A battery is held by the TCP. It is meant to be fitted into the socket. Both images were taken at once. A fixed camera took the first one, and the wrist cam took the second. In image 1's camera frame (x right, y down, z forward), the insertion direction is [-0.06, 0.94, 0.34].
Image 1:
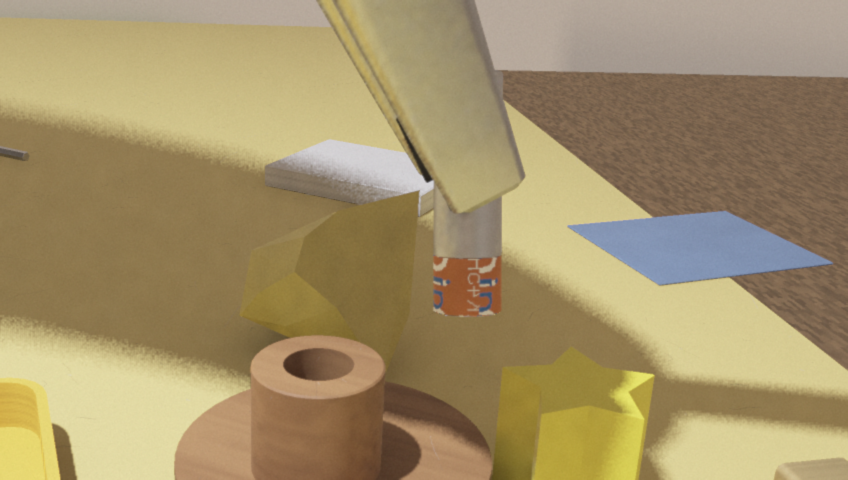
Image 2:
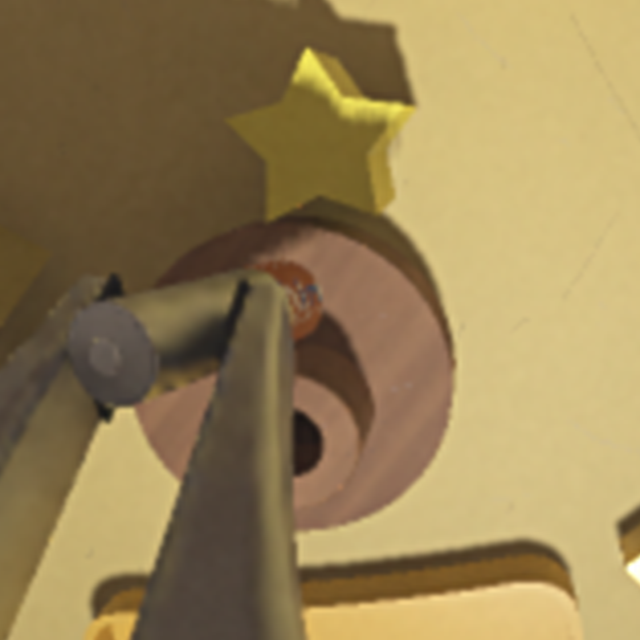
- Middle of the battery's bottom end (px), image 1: (467, 311)
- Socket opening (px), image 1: (318, 364)
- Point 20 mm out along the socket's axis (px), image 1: (320, 275)
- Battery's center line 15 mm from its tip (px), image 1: (467, 240)
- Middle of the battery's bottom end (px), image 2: (285, 299)
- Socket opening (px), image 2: (284, 442)
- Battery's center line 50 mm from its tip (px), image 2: (108, 356)
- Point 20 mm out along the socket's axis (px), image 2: (261, 478)
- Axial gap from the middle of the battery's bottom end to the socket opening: 1.19 cm
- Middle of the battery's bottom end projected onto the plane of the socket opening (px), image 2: (298, 288)
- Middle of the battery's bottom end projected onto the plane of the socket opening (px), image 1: (463, 362)
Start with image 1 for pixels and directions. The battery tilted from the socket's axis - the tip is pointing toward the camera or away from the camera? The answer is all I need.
Toward
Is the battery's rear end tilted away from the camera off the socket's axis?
Yes
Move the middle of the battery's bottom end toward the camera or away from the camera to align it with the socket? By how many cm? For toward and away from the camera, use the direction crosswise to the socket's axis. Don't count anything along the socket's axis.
Toward, 0.40 cm
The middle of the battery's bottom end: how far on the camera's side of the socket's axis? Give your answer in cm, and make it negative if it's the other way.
-0.40
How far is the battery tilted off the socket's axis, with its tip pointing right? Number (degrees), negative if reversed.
3
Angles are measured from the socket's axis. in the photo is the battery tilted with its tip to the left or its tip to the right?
right
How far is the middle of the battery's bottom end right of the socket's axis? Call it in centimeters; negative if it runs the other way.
3.06
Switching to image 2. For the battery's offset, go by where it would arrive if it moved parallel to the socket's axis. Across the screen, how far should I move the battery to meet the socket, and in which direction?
2.8 mm to the left
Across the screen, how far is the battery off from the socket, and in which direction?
2.8 mm to the right
